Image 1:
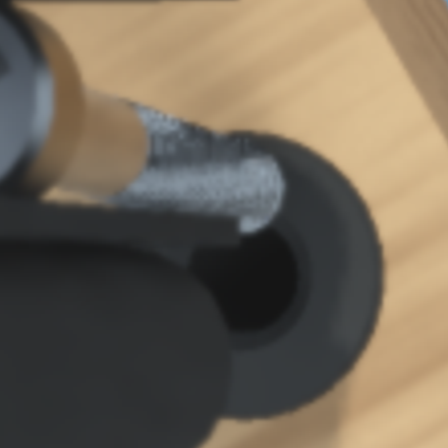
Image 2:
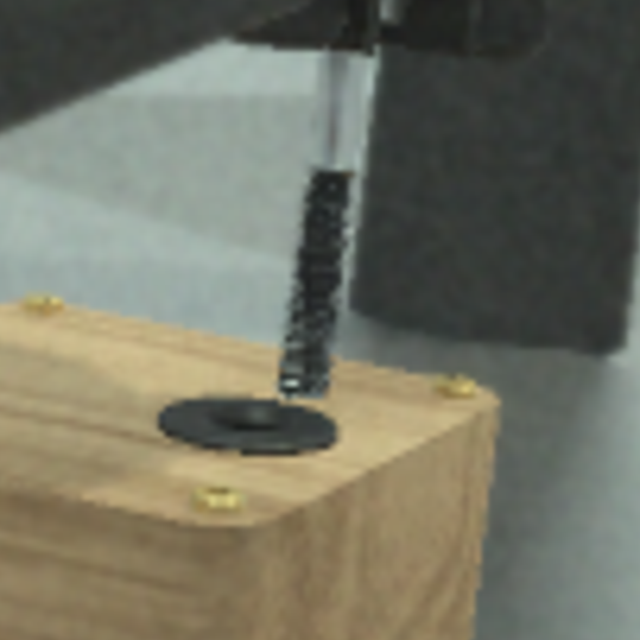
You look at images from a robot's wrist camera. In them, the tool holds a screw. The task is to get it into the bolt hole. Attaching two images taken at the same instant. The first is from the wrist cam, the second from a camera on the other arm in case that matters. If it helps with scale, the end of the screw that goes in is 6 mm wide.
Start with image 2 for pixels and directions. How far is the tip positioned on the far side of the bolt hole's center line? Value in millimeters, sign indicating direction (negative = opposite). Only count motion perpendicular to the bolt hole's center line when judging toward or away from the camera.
2.5
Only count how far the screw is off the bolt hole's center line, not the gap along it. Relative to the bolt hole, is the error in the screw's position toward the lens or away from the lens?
Away from the lens
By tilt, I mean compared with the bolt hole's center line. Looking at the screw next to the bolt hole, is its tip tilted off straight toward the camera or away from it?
Its tip is tilted off toward the camera.
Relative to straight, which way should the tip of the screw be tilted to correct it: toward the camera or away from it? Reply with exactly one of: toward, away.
away
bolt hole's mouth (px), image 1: (238,275)
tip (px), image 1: (239,188)
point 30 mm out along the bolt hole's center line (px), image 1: (99,272)
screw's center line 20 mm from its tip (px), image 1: (121,152)
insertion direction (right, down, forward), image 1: [0.11, -0.04, 0.99]
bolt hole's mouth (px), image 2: (250,419)
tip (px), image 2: (301,396)
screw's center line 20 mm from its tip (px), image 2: (327,201)
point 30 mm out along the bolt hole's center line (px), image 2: (286,126)
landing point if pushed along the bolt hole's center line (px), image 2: (299,416)
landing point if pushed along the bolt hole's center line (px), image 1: (248,189)
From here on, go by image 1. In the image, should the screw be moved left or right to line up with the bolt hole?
Left
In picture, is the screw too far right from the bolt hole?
Yes
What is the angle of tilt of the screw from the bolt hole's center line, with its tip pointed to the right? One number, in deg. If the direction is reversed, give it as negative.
5
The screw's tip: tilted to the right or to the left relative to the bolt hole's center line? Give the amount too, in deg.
5° right
